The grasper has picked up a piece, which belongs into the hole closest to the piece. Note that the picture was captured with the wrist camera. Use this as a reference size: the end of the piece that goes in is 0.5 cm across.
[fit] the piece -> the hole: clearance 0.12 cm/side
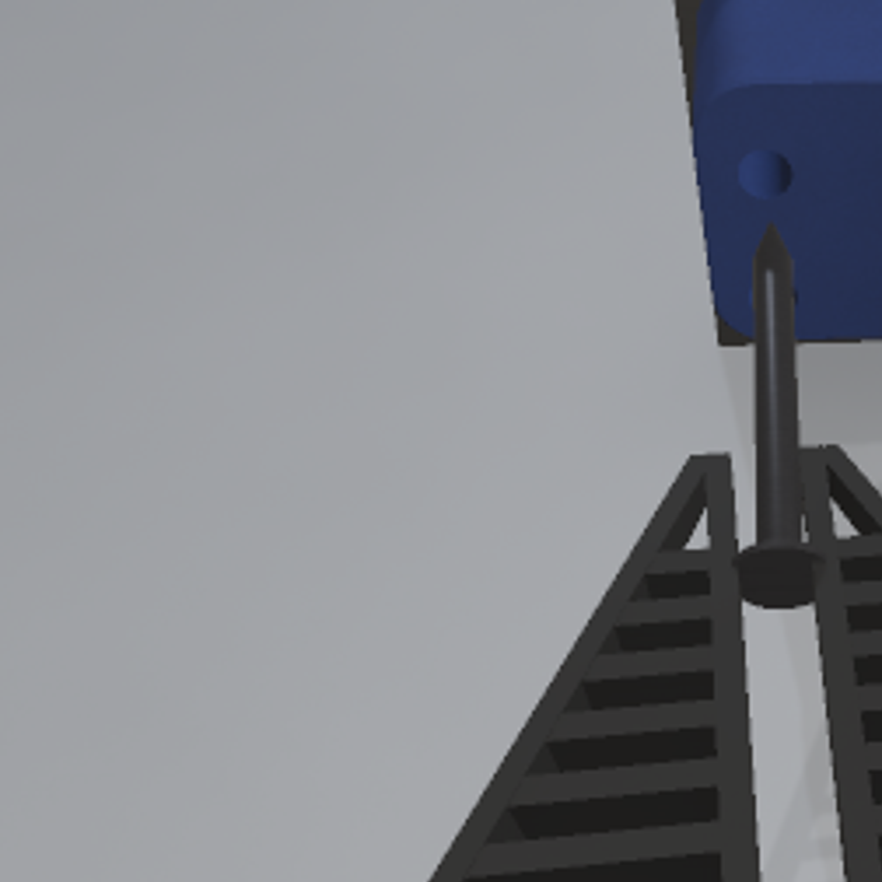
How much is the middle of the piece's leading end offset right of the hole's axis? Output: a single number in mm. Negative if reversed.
+0.7
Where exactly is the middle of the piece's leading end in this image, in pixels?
(771, 224)
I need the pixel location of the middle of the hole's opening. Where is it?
(765, 174)
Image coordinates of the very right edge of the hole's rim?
(792, 175)
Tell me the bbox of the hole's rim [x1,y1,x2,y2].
[737, 149, 792, 198]
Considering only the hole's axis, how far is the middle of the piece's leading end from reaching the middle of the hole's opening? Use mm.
9.7 mm
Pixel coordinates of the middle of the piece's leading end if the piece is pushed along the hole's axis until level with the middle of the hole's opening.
(770, 178)
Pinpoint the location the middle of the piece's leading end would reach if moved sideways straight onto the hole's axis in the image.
(766, 220)
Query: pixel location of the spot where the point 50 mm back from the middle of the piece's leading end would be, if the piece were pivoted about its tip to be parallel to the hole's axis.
(779, 522)
